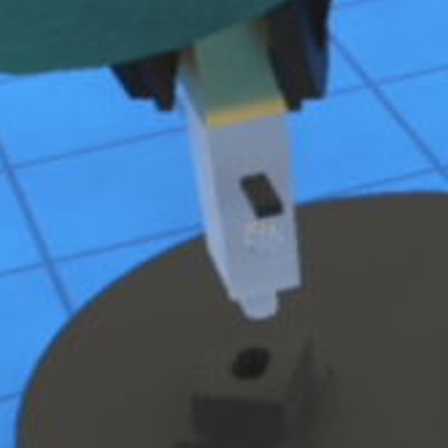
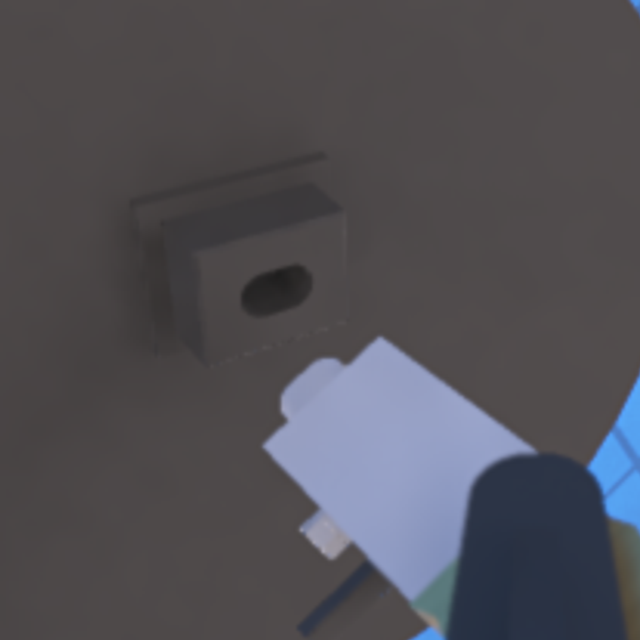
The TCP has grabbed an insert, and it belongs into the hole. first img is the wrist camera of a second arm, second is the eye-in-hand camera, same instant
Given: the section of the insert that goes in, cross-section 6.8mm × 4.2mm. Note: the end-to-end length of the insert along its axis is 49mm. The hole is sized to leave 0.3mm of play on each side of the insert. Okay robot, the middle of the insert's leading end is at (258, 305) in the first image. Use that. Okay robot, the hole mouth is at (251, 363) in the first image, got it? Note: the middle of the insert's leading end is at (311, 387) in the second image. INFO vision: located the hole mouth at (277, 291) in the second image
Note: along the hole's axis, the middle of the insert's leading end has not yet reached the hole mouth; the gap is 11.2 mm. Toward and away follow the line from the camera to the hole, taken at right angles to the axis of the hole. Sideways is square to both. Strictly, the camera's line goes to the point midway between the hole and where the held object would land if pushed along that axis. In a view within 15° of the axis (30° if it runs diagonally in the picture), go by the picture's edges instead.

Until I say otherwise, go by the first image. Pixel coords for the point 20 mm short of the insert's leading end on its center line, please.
(239, 158)
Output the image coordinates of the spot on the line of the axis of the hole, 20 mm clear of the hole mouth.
(237, 230)
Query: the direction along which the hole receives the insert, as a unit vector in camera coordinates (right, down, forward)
[0.10, 0.74, 0.67]
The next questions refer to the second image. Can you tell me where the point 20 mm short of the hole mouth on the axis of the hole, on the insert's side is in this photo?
(393, 405)
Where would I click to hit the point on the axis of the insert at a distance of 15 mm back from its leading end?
(407, 473)
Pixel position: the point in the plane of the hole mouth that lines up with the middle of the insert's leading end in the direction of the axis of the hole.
(250, 324)
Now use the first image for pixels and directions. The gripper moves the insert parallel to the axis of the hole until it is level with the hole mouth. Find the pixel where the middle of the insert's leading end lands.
(265, 378)
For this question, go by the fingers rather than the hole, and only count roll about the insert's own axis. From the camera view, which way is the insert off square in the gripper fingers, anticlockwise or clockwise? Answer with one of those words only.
anticlockwise
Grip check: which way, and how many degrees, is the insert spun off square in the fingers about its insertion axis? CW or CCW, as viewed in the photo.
CCW 24°
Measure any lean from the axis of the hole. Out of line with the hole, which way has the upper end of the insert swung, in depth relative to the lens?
Away from the lens
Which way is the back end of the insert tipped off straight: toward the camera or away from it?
The back end is tipped away from the camera.
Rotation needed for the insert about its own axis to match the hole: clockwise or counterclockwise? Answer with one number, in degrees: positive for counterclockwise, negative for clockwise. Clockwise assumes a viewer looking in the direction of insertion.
-29
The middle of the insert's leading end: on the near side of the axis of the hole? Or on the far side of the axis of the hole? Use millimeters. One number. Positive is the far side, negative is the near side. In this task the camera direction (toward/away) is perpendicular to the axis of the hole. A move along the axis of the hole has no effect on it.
-3.7
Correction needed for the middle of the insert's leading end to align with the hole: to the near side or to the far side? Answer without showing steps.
far side
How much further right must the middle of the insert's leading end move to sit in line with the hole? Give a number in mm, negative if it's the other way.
-1.7
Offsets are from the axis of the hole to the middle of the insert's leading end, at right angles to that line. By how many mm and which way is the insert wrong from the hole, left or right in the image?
1.7 mm right
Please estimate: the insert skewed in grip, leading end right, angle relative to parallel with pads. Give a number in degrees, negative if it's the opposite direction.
2
